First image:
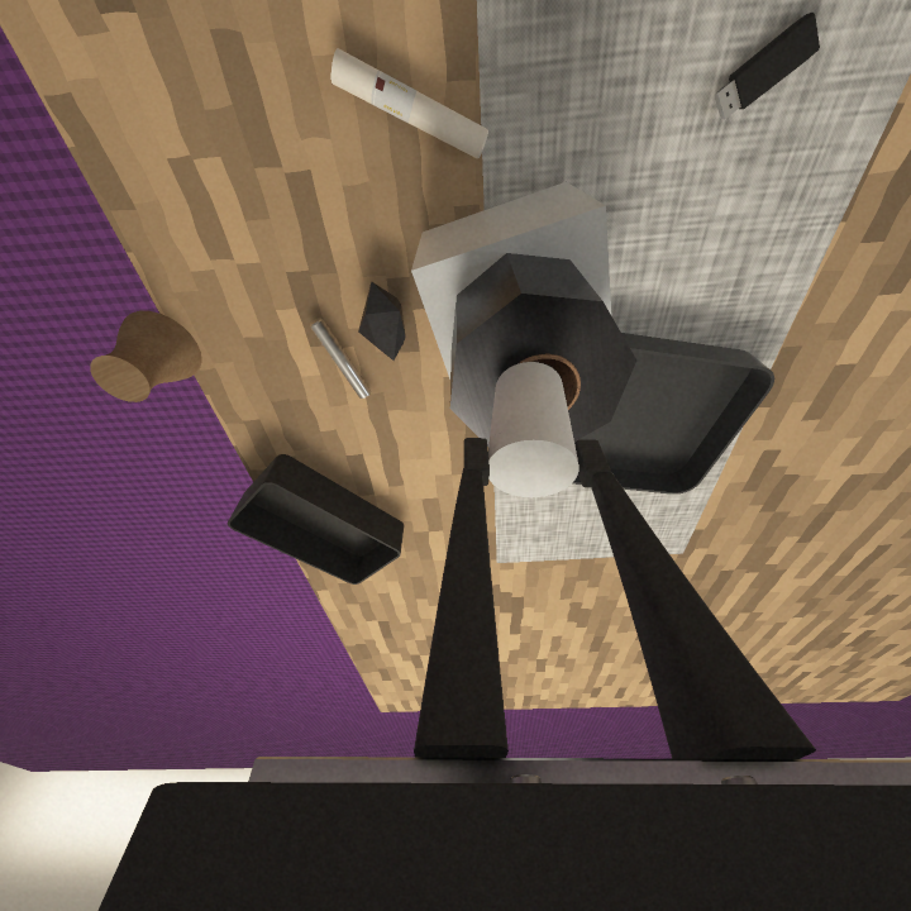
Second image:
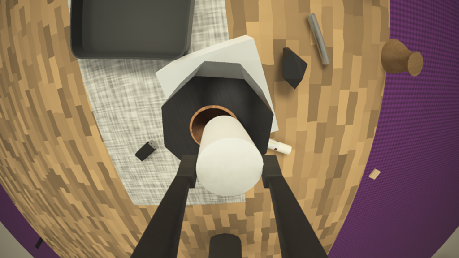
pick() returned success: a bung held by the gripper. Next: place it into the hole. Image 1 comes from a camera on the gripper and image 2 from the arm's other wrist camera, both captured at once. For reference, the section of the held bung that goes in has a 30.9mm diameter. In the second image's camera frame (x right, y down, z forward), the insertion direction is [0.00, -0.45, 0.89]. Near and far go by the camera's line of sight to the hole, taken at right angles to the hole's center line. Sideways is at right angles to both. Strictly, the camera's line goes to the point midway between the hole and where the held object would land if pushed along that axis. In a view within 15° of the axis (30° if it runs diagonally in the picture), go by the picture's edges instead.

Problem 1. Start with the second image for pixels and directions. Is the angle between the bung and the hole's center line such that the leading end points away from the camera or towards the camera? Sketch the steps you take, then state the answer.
If it were straight, the bung would be seen about 30° from end-on
It's seen about 21° from end-on
Its back end leans 30 - 21 = 9° towards the camera, so its leading end points away from the camera
Answer: Away
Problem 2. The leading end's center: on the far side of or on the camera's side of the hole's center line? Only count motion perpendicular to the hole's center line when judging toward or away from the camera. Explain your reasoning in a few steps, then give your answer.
The second image: leading end at [223, 135], hole at [214, 129]
The first image: leading end at [528, 389], hole at [541, 391]
Let g be the gap along the axis, d the offset away from the second image's camera, and s the offset to the right in the second image
s ≈ 6.9 mm
In the second image it looks 3.5 mm out along the axis: 0.47 g + 0.88 d - 0.04 s = 3.5
In the first image it looks -2.5 mm out along the axis: 0.55 g - 0.73 d - 0.41 s = -2.5
Solving: g = 3.7 mm, d = 2.3 mm
Answer: Far side
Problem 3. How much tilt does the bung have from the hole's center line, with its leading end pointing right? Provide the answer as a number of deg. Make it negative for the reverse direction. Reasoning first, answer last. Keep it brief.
Leading end at [223, 135]
30 mm back along its center line: [227, 155]
If it were straight, that would be at [222, 162]
The difference has a component of 4.0 px right
At about 1.81 px/mm, that's 4.0 / 1.81 = 2.2 mm
Its back end leans asin(2.2 / 30) = 4° that way, so its leading end points left
Answer: -4
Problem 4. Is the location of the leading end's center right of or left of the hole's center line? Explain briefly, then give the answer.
Leading end at [223, 135], hole at [214, 129]
Gap along the axis ≈ 3.8 mm
Pushed straight in, it lands at [223, 133]
Its miss has a component of 10.0 px right
Scale that way ≈ 1.44 px/mm
Offset = 10.0 / 1.44 = 6.9 mm
Answer: Right
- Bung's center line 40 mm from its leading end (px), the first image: [531, 459]
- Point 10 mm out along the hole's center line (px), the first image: [545, 403]
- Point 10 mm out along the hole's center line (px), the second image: [213, 136]
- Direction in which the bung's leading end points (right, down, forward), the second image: [-0.09, -0.31, 0.95]
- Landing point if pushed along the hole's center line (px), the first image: [527, 385]
